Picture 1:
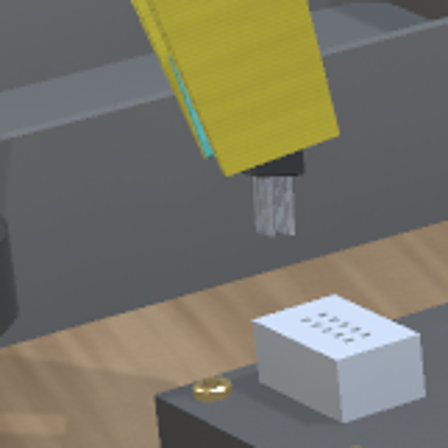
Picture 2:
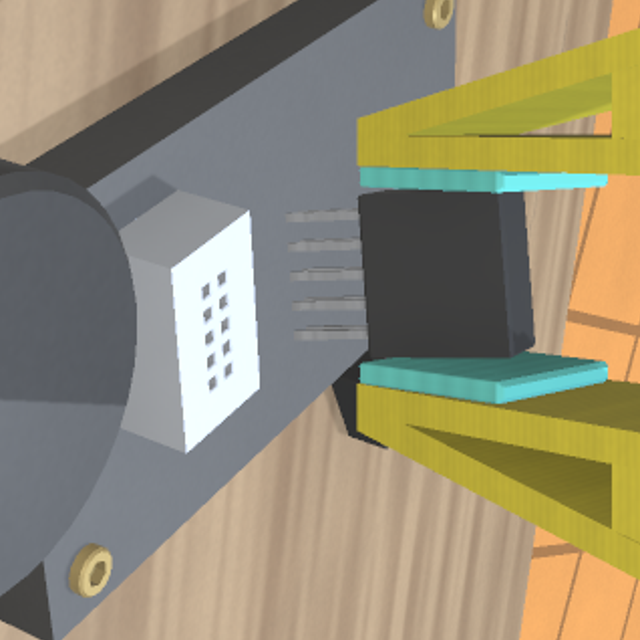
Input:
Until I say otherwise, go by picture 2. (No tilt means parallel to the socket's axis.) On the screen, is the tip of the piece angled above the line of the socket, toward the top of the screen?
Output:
No
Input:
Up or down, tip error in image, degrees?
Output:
Down 16.3°
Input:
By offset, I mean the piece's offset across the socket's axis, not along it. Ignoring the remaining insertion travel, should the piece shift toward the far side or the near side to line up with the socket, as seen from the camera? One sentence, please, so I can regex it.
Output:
It should shift toward the far side.
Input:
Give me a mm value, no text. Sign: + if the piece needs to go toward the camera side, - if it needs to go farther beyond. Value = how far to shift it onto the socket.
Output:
-7.2
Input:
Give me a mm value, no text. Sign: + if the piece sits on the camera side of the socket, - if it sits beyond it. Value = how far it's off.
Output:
7.2
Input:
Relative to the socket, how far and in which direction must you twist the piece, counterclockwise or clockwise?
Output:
Twist it 21.4° counterclockwise.
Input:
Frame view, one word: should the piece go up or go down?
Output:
down
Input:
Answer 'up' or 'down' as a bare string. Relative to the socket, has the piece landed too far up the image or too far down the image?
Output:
up
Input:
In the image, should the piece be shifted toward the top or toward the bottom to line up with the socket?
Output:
Toward the bottom
